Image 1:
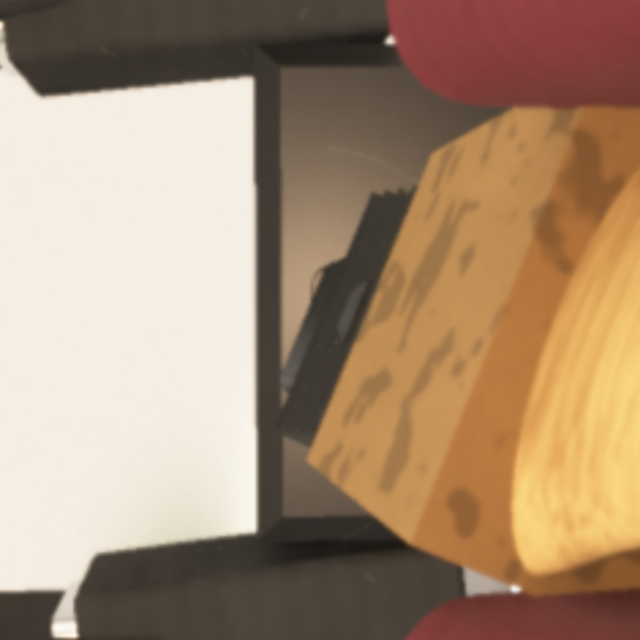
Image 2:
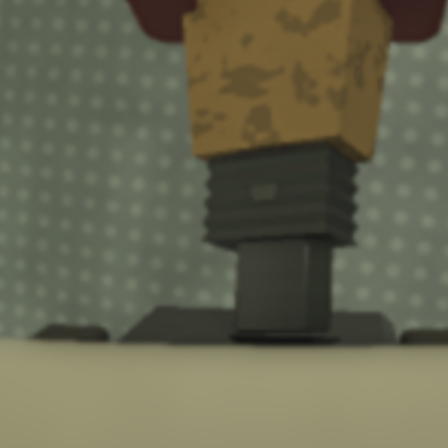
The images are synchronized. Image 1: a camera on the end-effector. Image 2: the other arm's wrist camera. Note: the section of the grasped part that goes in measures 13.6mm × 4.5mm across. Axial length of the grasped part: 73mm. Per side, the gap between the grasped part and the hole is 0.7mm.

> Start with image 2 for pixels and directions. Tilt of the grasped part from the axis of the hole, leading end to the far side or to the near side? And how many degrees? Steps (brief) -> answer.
If it were straight, the grasped part would be seen about 75° from end-on
It's seen about 95° from end-on
Its rear end leans 95 - 75 = 20° to the far side, so its leading end points to the near side
So: 20° to the near side
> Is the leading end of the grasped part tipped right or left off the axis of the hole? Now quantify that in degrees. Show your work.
Leading end at (275, 331)
30 mm back along its center line: (284, 110)
If it were straight, that would be at (277, 94)
The difference has a component of 7.4 px right
At about 7.71 px/mm, that's 7.4 / 7.71 = 1.0 mm
Its rear end leans asin(1.0 / 30) = 2° that way, so its leading end points left
So: 2° left
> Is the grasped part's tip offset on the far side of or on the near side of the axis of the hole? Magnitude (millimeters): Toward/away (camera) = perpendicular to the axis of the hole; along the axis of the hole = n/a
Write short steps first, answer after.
Leading end at (275, 331), hole at (283, 341)
Gap along the axis ≈ 1.8 mm
Pushed straight in, it lands at (275, 344)
Its miss has a component of 3.4 px to the near side
Scale that way ≈ 2.05 px/mm
Offset = 3.4 / 2.05 = 1.7 mm
So: 1.7 mm to the near side
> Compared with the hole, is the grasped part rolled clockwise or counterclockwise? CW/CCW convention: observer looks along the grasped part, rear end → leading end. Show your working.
Across its leading end, its midline runs from (233, 331) to (321, 331)
Matched to the hole, that would run from (226, 329) to (325, 333)
So it's rolled about 24° clockwise
So: Clockwise
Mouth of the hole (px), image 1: (349, 343)
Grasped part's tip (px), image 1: (326, 333)
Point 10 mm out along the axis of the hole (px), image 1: (351, 346)
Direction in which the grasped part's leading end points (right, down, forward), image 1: [-0.41, -0.01, 0.91]
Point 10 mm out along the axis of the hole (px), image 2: (284, 266)
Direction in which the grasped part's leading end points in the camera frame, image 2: [-0.05, 0.97, -0.25]
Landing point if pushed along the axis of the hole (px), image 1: (326, 332)
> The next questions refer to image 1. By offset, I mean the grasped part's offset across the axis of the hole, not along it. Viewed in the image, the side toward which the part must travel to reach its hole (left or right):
Right
